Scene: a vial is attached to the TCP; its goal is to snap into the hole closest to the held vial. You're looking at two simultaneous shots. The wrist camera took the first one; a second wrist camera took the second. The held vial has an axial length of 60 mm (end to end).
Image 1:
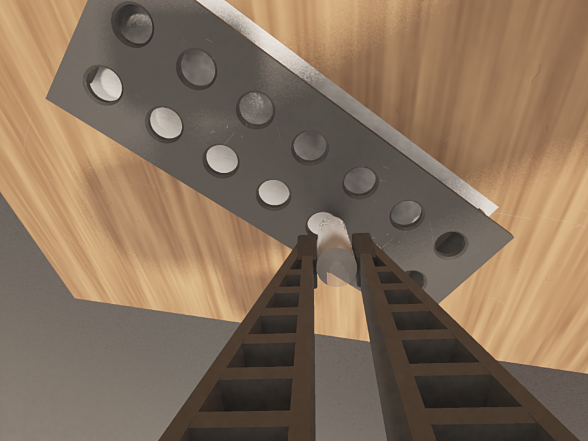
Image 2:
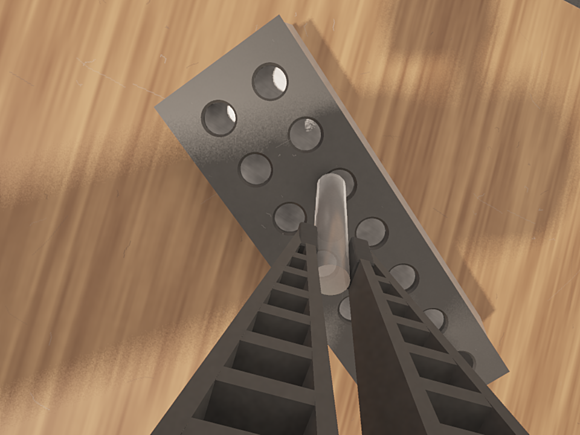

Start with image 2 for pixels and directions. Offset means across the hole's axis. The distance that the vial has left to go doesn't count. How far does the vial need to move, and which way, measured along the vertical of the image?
1 mm toward the bottom
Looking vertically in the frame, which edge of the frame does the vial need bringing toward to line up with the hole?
The bottom edge
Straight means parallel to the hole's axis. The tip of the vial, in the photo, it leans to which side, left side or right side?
right
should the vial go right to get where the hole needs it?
yes
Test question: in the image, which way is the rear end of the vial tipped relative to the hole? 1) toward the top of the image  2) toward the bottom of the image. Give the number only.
2
